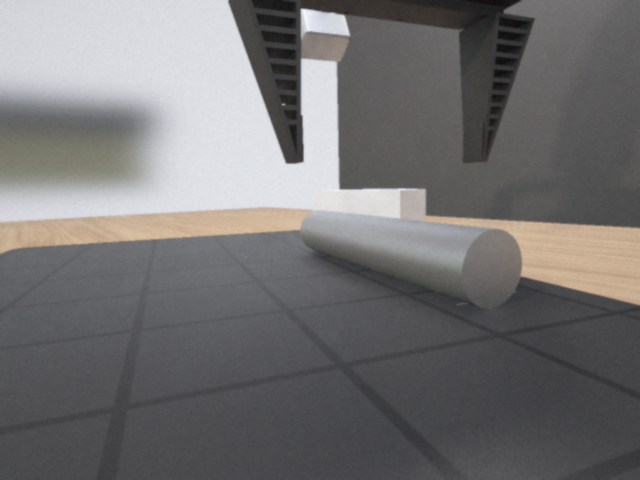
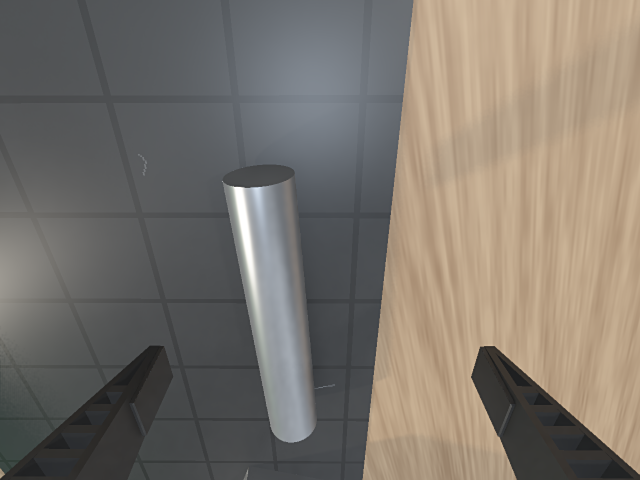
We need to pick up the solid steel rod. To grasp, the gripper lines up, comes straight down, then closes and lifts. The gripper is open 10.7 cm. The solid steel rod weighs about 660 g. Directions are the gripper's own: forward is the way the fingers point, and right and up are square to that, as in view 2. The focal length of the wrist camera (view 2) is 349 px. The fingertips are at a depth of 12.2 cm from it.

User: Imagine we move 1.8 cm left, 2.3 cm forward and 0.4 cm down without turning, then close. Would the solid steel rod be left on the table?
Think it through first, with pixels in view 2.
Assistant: Open fingertips: (149, 324) and (407, 324)
Their height above the table: 3.1 cm
Way in: clear.
Between the pads: nothing. They close 0.4 cm short of it.
Answer: Yes.

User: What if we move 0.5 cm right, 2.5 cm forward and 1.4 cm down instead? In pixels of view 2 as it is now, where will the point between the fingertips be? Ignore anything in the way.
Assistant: (332, 339)

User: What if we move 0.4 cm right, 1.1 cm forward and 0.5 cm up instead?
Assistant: (332, 329)
